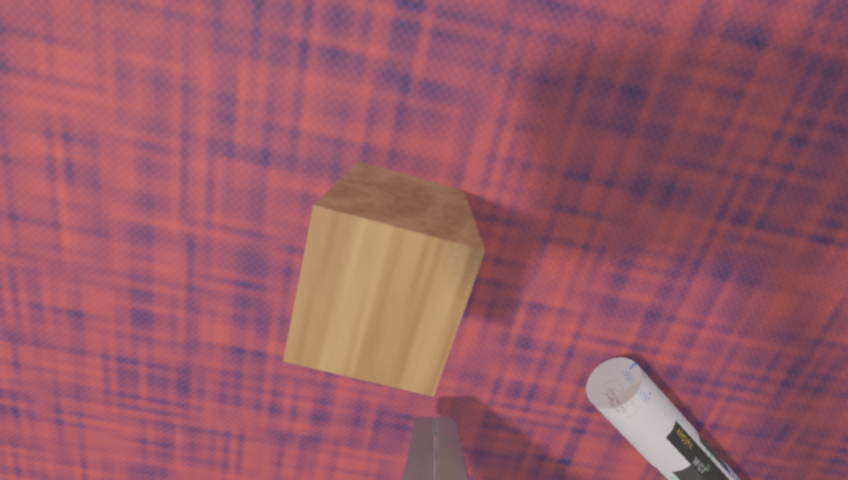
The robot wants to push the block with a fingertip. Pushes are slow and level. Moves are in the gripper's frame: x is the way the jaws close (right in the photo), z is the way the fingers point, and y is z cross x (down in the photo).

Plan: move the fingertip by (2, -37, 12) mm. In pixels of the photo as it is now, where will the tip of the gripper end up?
(439, 291)

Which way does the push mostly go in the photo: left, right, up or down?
up

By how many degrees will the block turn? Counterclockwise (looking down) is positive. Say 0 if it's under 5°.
11

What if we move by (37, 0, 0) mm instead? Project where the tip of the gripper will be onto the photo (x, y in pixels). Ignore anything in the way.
(573, 419)

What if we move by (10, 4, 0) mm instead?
(471, 427)
